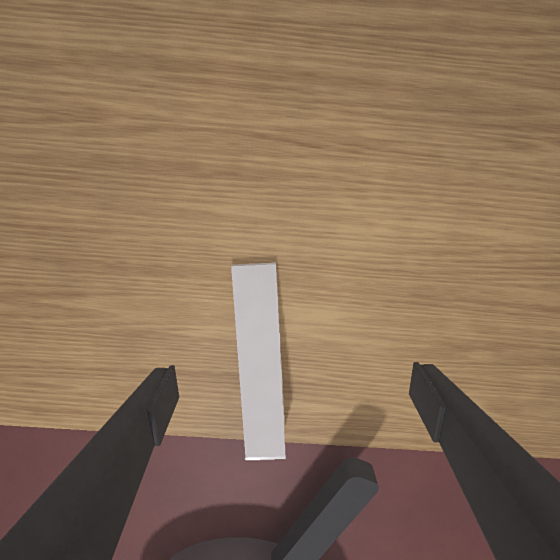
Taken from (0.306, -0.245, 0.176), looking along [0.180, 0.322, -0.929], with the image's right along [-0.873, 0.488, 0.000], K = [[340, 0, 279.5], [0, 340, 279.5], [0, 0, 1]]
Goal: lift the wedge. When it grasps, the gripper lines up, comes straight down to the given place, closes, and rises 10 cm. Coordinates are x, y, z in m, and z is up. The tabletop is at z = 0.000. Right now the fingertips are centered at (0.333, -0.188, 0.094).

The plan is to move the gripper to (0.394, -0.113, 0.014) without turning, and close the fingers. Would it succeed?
Yes.

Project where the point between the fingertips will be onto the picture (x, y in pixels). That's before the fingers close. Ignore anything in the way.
(259, 424)

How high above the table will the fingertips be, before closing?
0.014 m

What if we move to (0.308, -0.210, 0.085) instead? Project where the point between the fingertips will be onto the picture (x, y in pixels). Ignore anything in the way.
(333, 265)

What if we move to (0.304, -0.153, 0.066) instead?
(401, 367)
